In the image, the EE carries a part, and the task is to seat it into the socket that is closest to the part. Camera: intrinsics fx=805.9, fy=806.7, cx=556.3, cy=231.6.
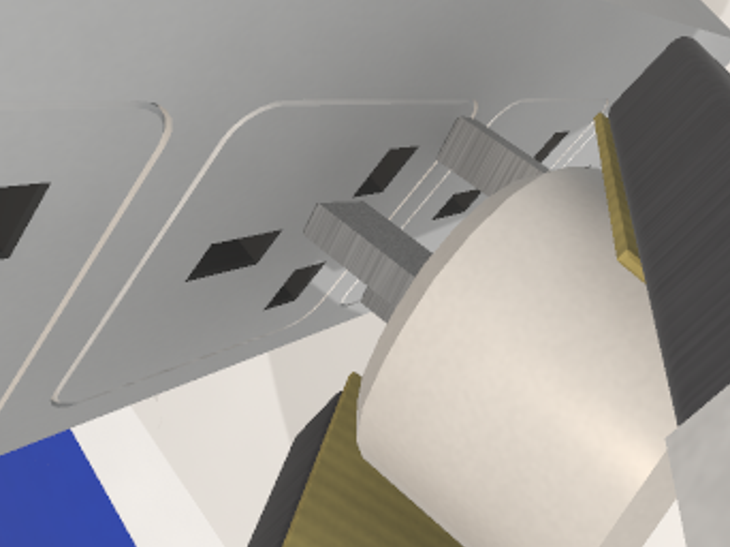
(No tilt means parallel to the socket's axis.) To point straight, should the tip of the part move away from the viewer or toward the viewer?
toward
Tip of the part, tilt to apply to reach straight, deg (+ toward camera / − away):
9°
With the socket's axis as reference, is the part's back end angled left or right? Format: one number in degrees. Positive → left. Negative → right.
-11
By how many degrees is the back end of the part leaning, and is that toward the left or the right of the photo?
11°, toward the right.
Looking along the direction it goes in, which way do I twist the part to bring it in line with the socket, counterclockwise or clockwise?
Twist it 6° counterclockwise.
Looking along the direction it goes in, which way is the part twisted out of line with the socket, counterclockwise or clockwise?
It's twisted 6° clockwise out of line.
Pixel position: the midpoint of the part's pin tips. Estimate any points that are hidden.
(371, 212)
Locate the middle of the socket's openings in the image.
(285, 243)
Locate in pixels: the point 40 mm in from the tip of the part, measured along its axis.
(644, 419)
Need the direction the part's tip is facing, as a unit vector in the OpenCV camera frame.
[-0.78, -0.55, 0.28]
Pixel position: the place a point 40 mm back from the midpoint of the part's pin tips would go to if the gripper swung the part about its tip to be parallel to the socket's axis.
(592, 477)
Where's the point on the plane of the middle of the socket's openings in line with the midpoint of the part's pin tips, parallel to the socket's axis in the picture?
(354, 192)
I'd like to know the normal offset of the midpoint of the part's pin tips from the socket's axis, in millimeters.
9.9 mm
